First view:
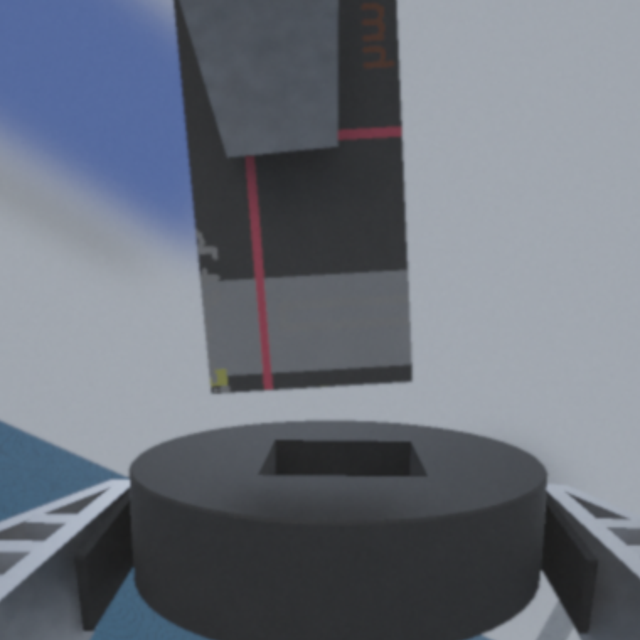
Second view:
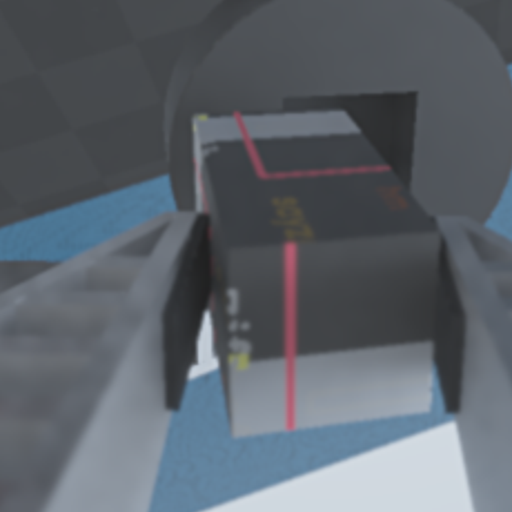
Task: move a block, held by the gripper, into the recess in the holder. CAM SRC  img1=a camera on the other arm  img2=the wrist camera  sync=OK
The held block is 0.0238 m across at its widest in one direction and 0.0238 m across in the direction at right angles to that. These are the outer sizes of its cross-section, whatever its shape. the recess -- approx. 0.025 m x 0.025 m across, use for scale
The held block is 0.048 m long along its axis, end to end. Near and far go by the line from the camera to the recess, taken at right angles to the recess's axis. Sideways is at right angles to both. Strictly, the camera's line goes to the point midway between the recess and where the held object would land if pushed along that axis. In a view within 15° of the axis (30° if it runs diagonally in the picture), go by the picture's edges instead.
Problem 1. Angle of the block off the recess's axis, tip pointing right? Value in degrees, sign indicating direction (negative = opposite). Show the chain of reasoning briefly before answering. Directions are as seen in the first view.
Tip at (316, 377)
20 mm back along its center line: (305, 224)
If it were straight, that would be at (316, 224)
The difference has a component of 11.1 px left
At about 7.71 px/mm, that's 11.1 / 7.71 = 1.4 mm
Its tail end leans asin(1.4 / 20) = 4° that way, so its tip points right
Answer: +4

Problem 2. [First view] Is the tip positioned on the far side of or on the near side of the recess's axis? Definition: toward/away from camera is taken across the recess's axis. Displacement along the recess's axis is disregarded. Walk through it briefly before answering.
The first view: tip at (316, 377), recess at (343, 456)
The second view: tip at (268, 180), recess at (348, 158)
Let g be the gap along the axis, d the offset away from the first view's camera, and s the offset to the right in the first view
s ≈ -4.1 mm
In the first view it looks 10.6 mm out along the axis: 0.97 g + 0.23 d = 10.6
In the second view it looks -13.1 mm across the axis (right is positive): 0.88 d - 0.47 s = -13.1
Solving: g = 15.0 mm, d = -17.1 mm
Answer: near side

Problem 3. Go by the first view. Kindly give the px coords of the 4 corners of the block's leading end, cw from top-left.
(211, 394), (241, 373), (396, 364), (413, 382)

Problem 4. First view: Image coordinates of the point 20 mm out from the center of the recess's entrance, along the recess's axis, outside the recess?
(344, 334)

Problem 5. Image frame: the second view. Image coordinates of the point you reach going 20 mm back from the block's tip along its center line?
(290, 232)

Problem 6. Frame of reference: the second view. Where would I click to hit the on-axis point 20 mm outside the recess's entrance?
(377, 208)

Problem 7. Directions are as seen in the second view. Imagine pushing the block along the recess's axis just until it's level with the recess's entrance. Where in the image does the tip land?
(256, 144)

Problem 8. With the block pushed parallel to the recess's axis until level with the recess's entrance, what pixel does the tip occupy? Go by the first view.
(315, 484)
